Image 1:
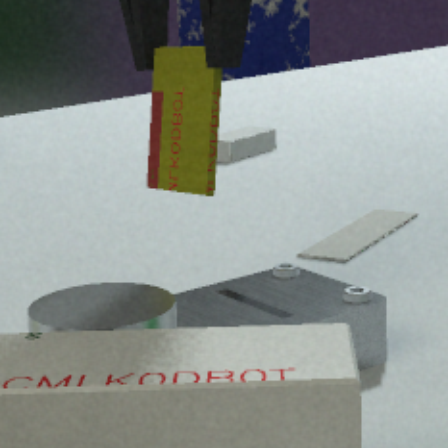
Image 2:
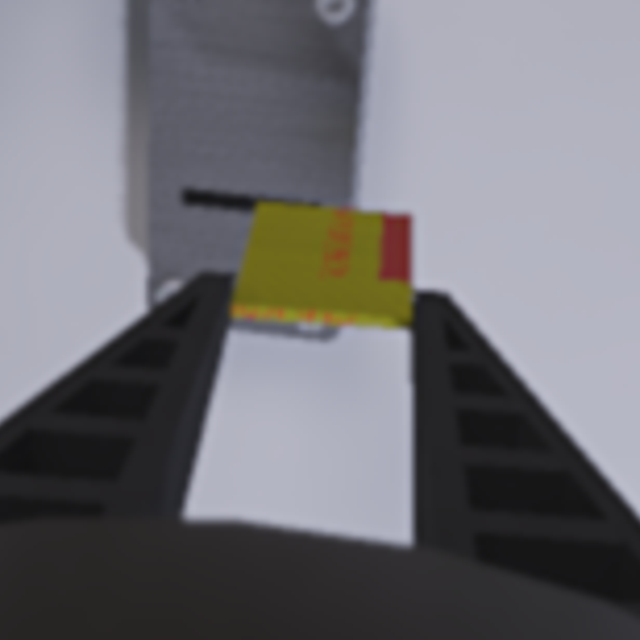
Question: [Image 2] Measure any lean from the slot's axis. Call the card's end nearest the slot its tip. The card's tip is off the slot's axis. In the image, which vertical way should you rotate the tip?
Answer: Down

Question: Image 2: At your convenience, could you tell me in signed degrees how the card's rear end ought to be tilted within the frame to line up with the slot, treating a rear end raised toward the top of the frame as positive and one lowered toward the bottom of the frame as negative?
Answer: +11°

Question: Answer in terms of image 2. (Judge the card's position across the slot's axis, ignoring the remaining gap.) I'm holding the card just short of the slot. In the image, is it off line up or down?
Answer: up

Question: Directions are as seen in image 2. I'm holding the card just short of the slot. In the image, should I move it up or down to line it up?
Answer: down

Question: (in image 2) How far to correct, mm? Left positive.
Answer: 18 mm

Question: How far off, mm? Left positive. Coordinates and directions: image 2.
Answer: -18 mm

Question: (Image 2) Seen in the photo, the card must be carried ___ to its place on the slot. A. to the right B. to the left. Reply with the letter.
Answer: B

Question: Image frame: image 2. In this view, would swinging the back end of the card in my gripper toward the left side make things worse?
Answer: No

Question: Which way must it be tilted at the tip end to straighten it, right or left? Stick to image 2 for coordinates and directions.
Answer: right
